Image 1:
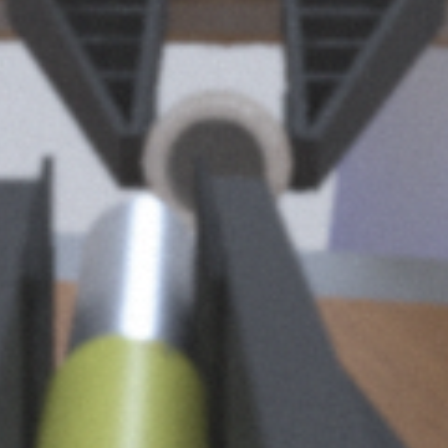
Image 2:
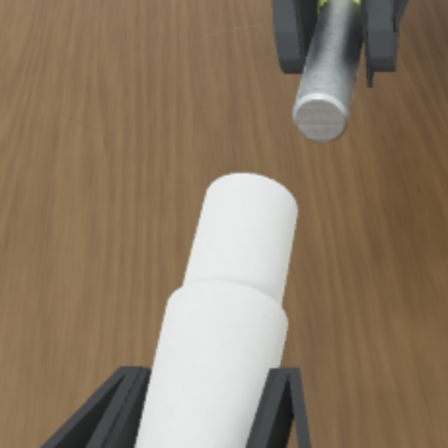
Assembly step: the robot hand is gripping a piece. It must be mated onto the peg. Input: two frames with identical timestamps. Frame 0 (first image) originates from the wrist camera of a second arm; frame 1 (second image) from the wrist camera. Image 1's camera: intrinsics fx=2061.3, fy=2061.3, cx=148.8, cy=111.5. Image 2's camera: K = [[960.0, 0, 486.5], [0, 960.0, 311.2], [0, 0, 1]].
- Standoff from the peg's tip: 27.8 mm
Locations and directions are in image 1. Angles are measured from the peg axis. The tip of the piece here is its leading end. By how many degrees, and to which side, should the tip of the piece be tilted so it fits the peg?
2° to the right
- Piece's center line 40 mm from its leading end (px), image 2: [205, 424]
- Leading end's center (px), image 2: [252, 204]
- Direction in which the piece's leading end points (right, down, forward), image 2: [0.01, -0.80, 0.60]
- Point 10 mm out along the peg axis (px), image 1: [141, 222]
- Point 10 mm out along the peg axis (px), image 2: [313, 150]
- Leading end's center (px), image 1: [215, 168]
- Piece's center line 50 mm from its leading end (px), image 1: [219, 155]
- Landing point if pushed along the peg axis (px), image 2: [278, 114]
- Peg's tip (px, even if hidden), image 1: [139, 250]
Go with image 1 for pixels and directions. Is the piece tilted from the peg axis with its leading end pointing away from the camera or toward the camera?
Toward
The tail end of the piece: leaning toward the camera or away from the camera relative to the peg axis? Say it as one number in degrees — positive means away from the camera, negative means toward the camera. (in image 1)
11
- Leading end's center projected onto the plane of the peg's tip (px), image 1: [219, 237]
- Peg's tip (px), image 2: [320, 120]
